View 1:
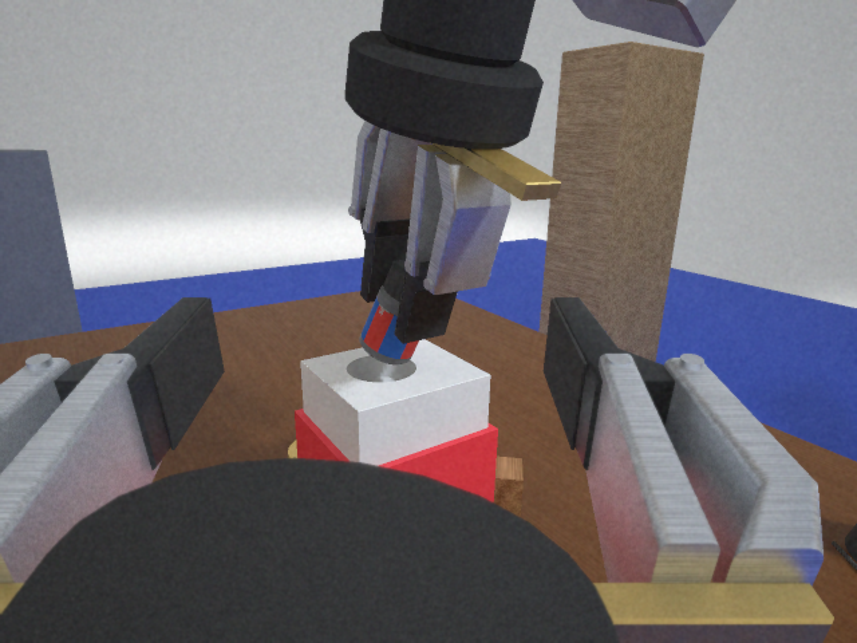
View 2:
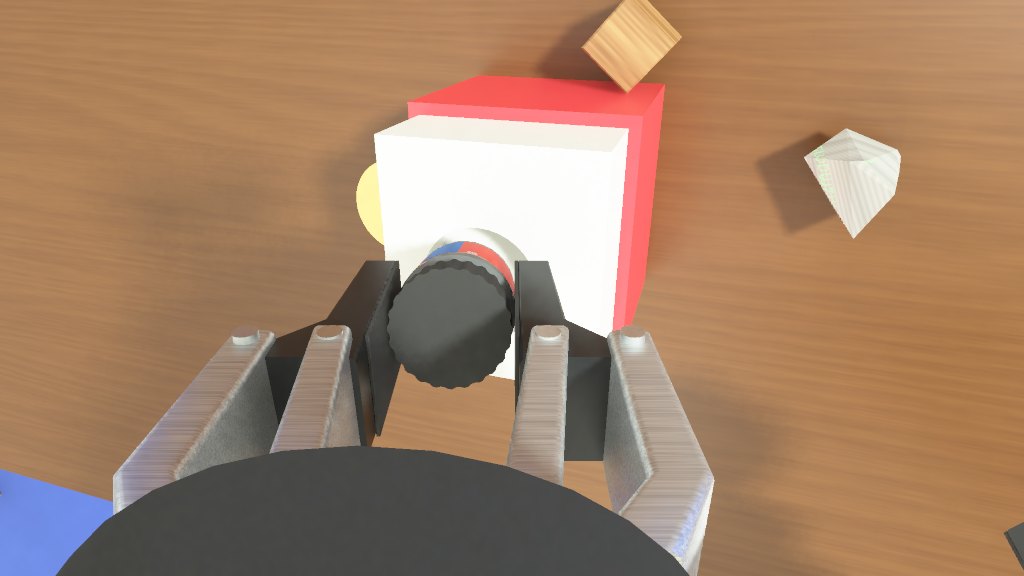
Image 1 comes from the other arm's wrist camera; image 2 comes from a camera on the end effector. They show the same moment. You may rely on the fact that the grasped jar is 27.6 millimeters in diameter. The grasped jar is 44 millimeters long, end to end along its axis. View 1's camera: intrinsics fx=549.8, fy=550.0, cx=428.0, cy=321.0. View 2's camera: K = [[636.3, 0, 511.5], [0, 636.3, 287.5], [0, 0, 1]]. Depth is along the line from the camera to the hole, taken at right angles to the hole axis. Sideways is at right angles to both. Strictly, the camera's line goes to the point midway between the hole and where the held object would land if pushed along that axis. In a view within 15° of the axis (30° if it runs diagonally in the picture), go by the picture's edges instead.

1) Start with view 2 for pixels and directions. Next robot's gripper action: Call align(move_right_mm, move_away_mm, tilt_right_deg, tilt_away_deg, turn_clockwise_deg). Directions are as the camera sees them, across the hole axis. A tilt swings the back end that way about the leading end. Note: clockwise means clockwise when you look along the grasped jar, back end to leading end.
align(2.2, 1.0, -4, 23, 0)
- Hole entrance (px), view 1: (381, 367)
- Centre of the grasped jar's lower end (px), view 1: (384, 350)
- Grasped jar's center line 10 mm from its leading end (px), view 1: (391, 334)
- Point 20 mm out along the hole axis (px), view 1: (381, 329)
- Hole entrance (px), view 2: (479, 284)
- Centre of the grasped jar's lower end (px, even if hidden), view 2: (465, 289)
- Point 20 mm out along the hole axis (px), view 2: (452, 316)
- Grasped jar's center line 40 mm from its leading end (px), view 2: (451, 324)
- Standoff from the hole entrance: 8.2 mm
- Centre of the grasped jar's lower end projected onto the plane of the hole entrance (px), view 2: (475, 277)
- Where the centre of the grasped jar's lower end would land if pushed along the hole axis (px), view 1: (384, 366)
